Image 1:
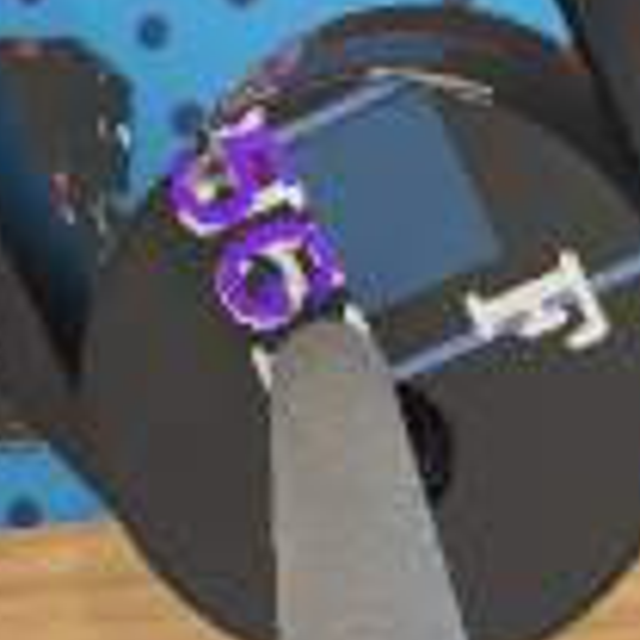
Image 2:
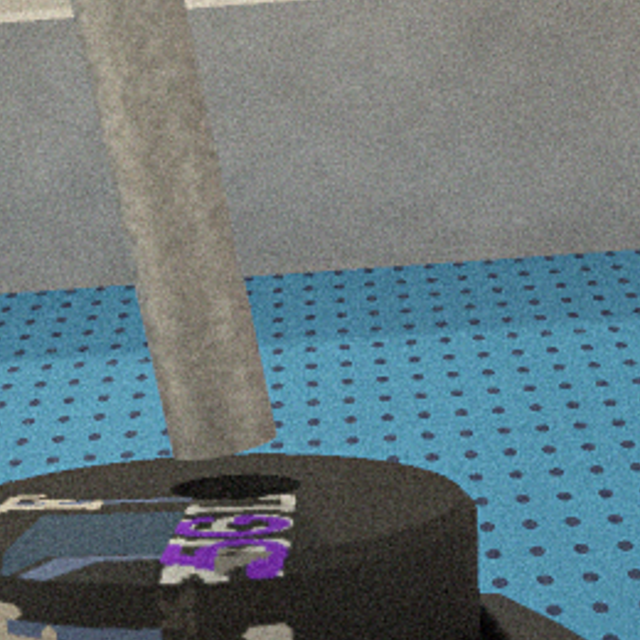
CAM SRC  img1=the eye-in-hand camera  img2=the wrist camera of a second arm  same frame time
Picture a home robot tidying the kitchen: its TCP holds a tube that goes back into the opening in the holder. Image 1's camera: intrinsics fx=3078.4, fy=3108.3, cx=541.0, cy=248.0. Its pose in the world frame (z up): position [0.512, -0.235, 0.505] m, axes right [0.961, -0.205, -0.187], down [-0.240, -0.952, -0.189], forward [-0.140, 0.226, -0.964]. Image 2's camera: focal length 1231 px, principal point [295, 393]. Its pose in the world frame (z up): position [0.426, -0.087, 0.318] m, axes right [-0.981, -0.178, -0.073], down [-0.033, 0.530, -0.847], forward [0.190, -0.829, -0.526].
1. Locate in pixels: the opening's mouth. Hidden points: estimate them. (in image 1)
[379, 453]
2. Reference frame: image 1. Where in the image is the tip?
[328, 379]
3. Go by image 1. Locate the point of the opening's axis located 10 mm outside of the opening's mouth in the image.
[368, 487]
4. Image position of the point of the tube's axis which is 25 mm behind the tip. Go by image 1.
[336, 429]
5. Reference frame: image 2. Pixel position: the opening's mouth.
[235, 486]
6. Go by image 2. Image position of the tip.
[225, 445]
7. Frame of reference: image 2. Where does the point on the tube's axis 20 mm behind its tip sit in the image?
[180, 241]
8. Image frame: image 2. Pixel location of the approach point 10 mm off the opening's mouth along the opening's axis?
[231, 391]
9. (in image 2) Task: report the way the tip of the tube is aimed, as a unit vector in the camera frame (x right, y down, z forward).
[0.20, 0.97, 0.15]
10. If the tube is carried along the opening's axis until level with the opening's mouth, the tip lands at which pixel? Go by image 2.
[228, 504]
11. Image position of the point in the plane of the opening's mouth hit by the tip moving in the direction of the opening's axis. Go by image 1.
[335, 362]
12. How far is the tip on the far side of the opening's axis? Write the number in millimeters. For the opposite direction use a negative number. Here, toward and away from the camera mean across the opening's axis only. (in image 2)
-9.0
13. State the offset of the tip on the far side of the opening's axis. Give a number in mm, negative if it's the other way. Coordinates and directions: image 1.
-6.5
